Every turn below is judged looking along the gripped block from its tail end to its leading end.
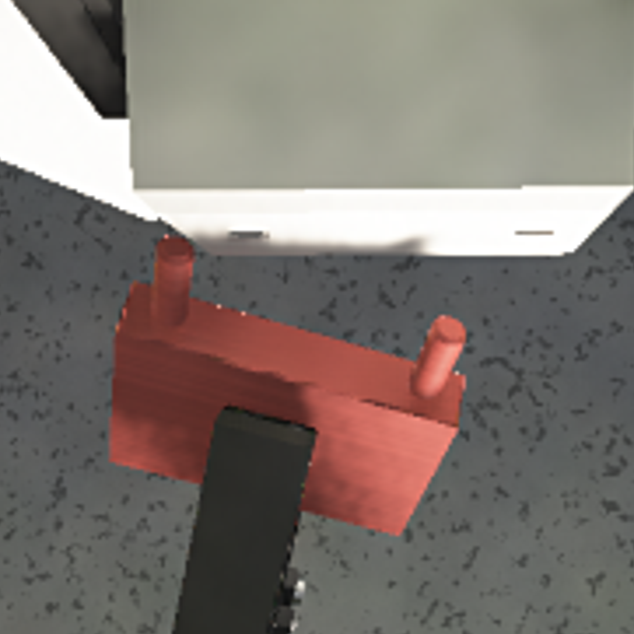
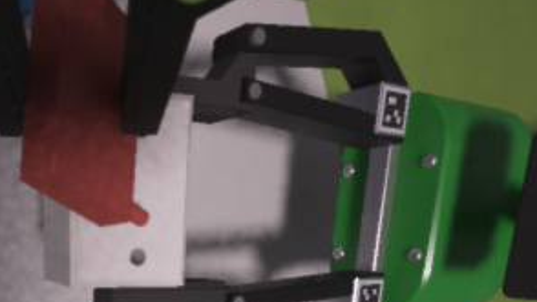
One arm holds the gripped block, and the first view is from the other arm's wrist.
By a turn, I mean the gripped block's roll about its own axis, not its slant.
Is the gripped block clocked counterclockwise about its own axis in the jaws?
no
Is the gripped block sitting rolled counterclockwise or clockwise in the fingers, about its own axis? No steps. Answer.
clockwise
